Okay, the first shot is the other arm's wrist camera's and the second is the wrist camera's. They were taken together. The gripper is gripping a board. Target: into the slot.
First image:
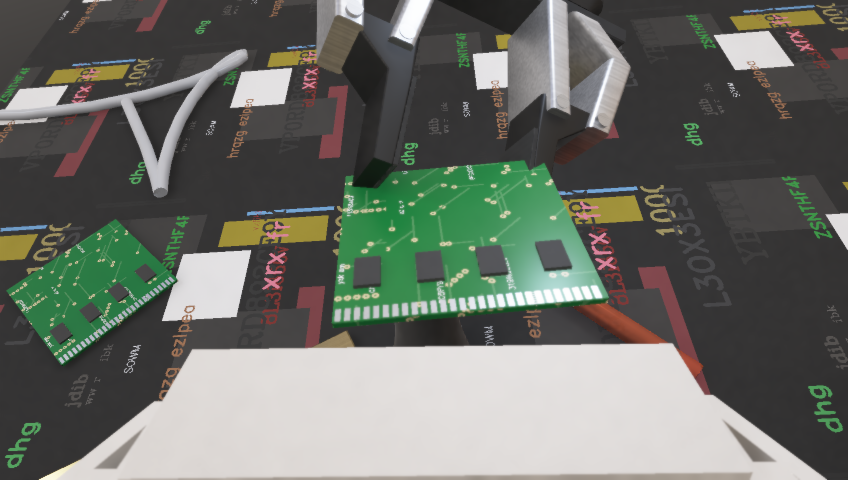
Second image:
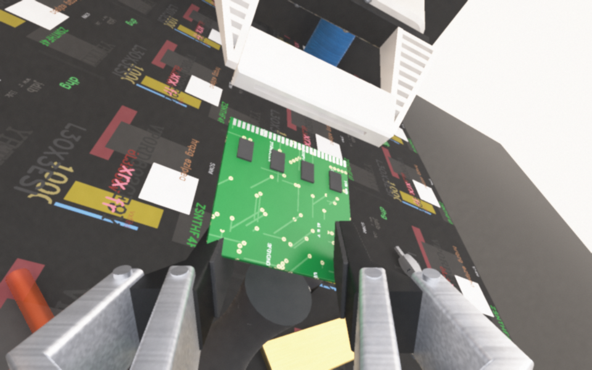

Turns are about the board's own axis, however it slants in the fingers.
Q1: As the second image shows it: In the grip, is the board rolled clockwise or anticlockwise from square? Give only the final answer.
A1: Clockwise
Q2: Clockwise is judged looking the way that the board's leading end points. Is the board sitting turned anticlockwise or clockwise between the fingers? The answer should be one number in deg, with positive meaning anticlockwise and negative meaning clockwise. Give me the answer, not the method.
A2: -28.7
